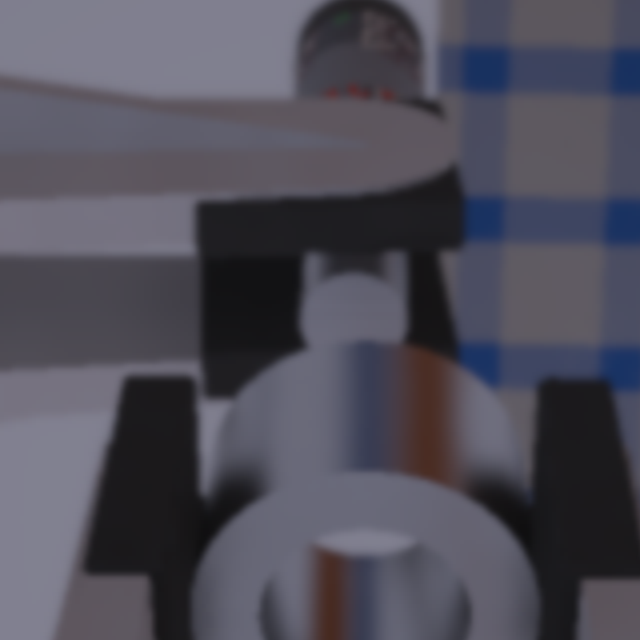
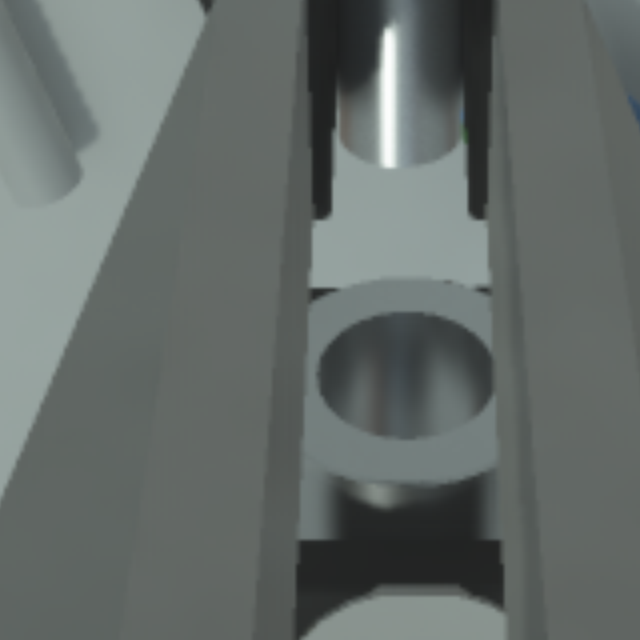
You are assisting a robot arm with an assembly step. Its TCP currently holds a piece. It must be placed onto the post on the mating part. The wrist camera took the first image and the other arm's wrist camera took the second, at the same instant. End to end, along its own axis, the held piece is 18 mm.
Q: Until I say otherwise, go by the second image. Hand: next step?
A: It's lined up and straight, so slide it straight on.
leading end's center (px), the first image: (366, 476)
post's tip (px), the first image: (353, 321)
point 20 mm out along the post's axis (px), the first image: (350, 440)
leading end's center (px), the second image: (406, 373)
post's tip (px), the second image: (400, 128)
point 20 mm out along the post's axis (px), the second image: (400, 327)
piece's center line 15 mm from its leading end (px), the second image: (406, 499)
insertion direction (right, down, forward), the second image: [0.00, -0.85, -0.53]
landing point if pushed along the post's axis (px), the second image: (407, 118)
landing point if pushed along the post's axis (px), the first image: (368, 316)
